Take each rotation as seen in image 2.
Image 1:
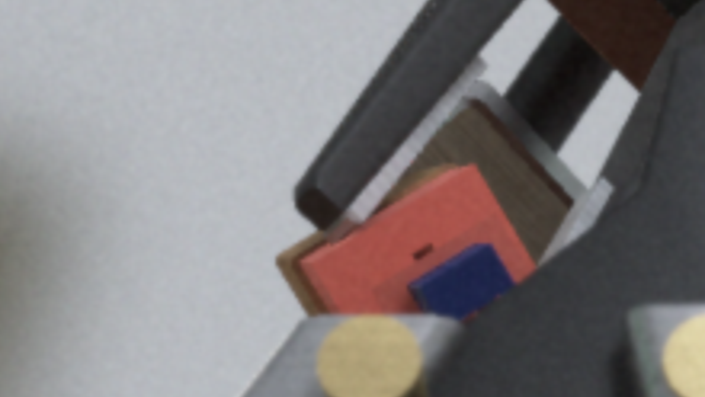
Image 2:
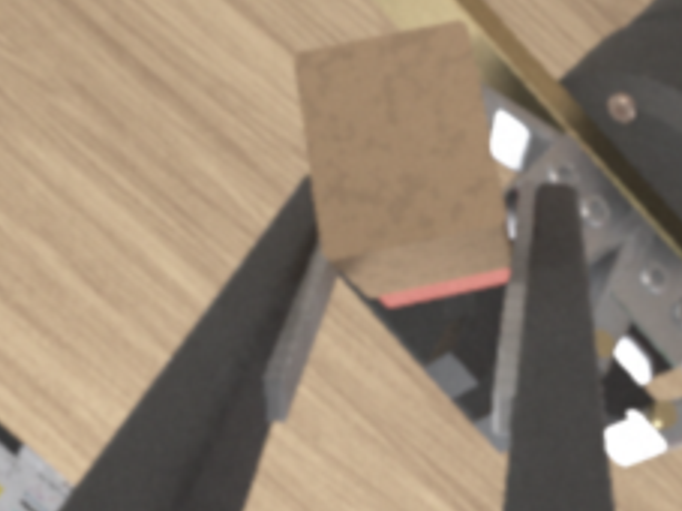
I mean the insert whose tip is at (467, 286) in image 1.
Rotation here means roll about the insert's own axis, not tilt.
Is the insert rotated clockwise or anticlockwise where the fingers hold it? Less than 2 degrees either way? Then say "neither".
Anticlockwise
